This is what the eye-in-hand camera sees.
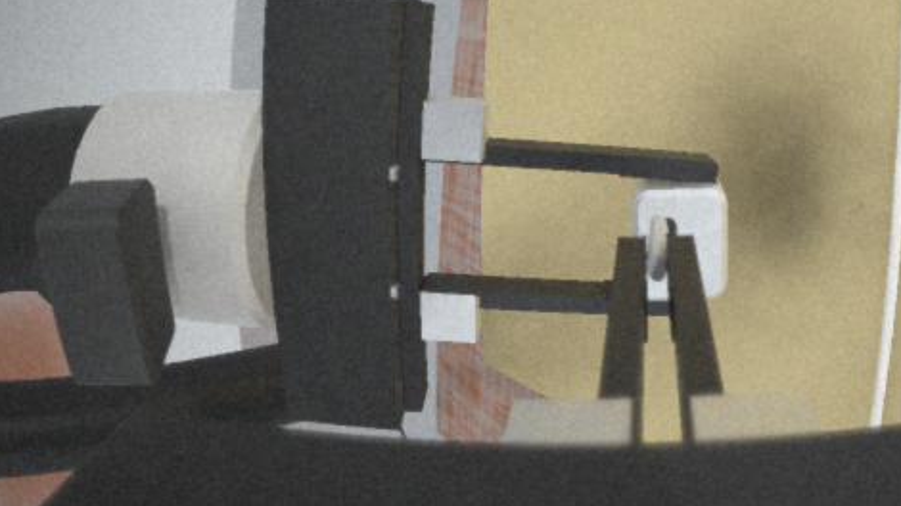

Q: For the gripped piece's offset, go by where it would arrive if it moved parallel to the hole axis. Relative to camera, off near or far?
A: Near
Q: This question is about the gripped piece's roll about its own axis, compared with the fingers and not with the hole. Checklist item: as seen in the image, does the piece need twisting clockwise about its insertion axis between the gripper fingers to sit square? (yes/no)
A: Yes
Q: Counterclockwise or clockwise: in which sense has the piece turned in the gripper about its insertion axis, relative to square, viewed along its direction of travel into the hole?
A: Counterclockwise
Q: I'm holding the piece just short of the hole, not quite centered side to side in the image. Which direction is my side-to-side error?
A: Leftward.
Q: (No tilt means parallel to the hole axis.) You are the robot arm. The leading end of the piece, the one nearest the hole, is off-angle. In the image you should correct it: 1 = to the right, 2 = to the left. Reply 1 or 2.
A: 2
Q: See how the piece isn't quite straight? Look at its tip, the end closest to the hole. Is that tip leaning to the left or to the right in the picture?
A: Right
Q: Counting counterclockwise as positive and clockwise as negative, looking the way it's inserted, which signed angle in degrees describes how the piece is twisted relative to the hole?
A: 8°
